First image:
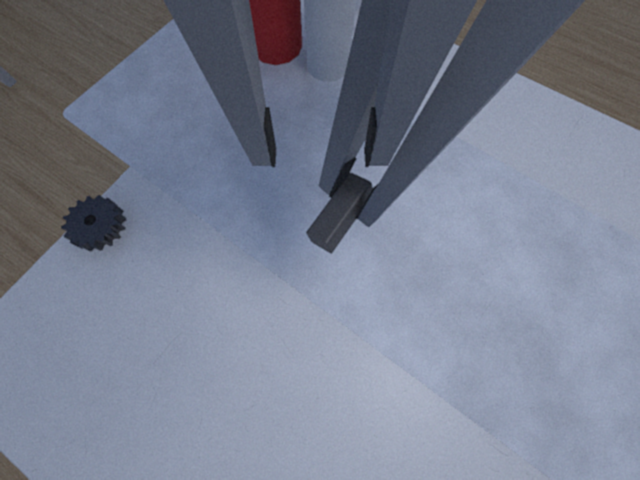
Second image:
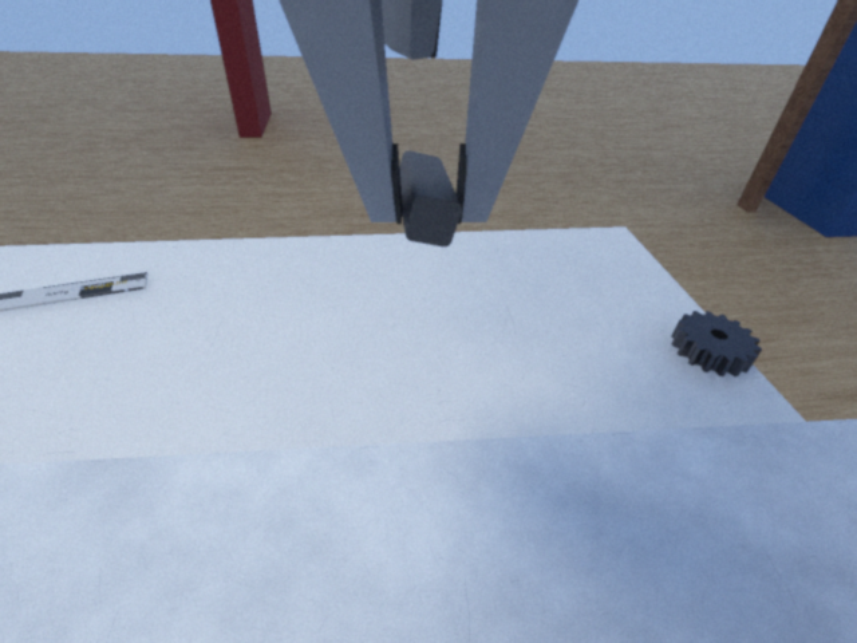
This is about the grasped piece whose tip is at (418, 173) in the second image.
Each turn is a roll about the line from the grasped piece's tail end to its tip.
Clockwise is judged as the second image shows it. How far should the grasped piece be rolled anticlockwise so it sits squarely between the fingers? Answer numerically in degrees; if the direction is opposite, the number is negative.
15

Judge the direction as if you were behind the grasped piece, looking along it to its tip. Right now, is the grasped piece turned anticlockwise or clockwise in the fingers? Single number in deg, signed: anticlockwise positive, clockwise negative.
-15

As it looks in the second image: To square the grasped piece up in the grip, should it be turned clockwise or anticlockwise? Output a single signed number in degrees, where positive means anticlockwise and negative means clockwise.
15
